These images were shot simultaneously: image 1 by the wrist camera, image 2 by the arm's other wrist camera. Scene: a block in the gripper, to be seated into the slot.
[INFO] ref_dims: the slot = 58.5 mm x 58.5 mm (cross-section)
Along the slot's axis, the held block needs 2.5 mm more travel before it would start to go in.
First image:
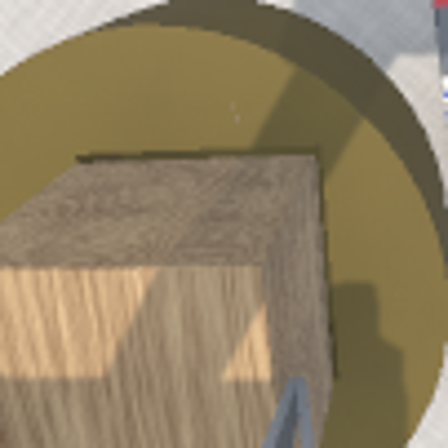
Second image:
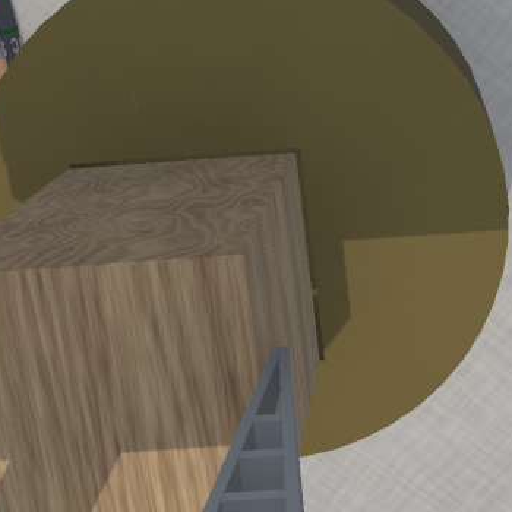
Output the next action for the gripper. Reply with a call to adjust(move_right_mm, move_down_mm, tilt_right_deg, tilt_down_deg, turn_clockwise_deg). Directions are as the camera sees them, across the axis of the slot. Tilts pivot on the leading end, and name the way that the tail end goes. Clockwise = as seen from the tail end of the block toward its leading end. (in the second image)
adjust(0.0, 0.5, 0, 0, 0)
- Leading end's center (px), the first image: (205, 275)
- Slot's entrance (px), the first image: (207, 270)
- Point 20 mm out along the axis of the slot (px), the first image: (187, 302)
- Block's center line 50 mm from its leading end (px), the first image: (148, 370)
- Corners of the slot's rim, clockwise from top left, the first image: (76, 154), (321, 145), (338, 379), (110, 380)
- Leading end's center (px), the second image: (198, 267)
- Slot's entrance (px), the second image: (200, 265)
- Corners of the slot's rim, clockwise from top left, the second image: (68, 164), (300, 147), (324, 360), (107, 374)
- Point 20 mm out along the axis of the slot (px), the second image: (180, 296)
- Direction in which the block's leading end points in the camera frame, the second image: [0.00, -0.26, 0.96]
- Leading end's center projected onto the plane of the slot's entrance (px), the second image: (200, 263)
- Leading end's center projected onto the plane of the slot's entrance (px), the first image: (207, 272)
